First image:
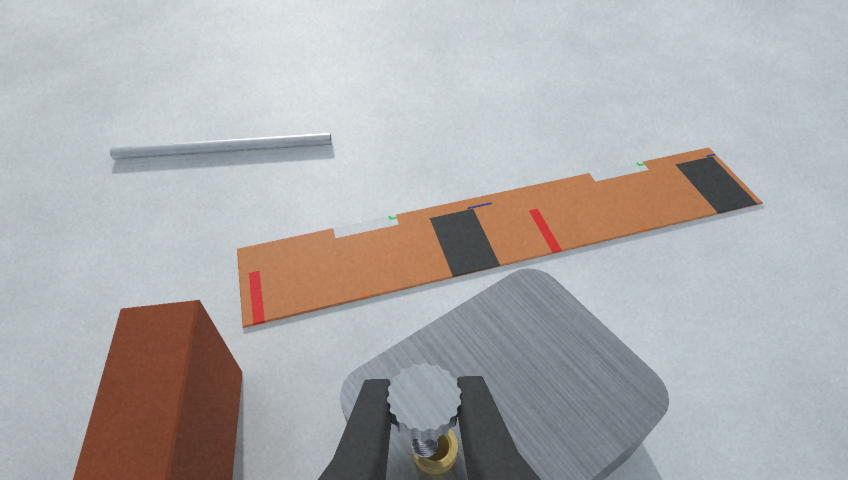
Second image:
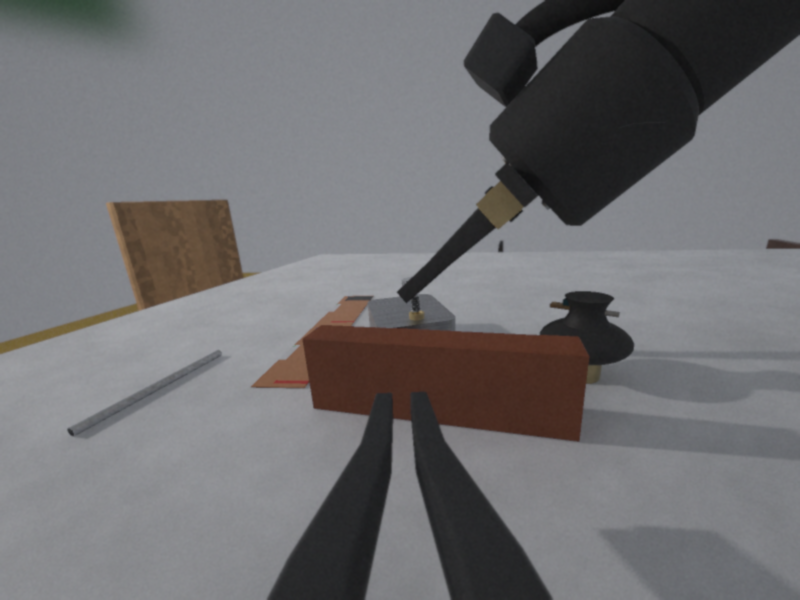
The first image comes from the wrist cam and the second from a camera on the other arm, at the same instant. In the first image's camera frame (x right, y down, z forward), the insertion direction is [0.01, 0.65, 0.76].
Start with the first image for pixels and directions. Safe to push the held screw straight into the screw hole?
Not yet. Swing the held screw's tail end 5° nearer to the camera, pivoting on its tip. Move the held screw 2.3 mm to the right and 0.6 mm further from the camera. Then push it straight in.
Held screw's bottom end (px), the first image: [424, 445]
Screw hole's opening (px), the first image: [434, 445]
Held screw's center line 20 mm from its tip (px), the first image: [424, 400]
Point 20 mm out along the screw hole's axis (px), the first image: [435, 409]
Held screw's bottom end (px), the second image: [416, 311]
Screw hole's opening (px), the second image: [416, 312]
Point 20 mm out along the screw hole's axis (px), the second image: [415, 283]
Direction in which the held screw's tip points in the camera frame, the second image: [0.13, 0.96, 0.26]
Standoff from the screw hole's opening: 2.0 mm
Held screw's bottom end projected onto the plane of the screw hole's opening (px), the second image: [416, 313]
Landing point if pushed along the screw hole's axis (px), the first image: [424, 448]
